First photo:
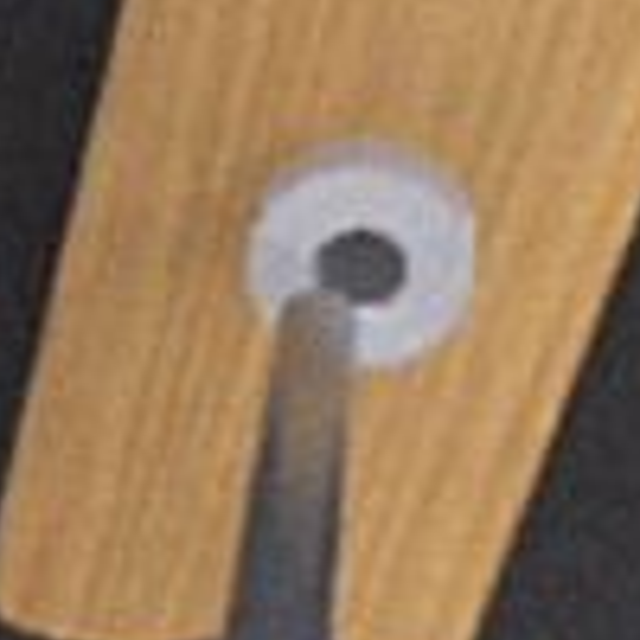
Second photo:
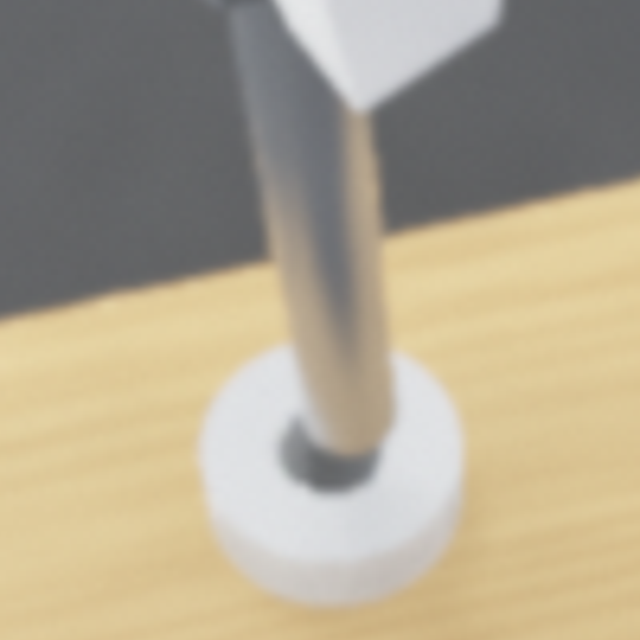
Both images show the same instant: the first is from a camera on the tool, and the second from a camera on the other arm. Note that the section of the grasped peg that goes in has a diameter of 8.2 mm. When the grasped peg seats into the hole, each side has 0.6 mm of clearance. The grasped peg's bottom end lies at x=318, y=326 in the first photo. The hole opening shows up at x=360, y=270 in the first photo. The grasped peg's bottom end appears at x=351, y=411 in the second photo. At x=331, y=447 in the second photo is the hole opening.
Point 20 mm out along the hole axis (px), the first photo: x=351, y=376
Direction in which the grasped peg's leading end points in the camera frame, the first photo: [-0.04, -0.41, 0.91]
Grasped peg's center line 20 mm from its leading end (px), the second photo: x=331, y=271
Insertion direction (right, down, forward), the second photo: [0.00, 0.38, 0.92]
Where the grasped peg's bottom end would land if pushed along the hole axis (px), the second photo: x=355, y=476
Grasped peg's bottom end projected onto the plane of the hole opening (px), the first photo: x=324, y=273

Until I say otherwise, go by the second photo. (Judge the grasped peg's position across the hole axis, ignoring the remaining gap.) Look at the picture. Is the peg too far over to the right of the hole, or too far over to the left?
right

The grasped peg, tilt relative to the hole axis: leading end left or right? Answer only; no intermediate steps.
Right

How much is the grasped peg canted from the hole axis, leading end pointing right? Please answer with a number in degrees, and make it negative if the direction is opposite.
2

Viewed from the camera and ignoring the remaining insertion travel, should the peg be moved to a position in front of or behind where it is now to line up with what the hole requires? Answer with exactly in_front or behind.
behind

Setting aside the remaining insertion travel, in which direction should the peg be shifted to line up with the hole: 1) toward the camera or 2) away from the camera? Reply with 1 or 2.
2

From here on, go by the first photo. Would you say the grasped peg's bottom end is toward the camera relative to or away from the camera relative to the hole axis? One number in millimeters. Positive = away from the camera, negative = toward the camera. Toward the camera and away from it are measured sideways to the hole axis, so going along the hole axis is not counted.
1

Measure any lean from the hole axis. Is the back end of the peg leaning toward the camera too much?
Yes

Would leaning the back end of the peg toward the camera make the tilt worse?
Yes

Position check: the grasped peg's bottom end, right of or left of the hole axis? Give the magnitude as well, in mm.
Left, 4 mm
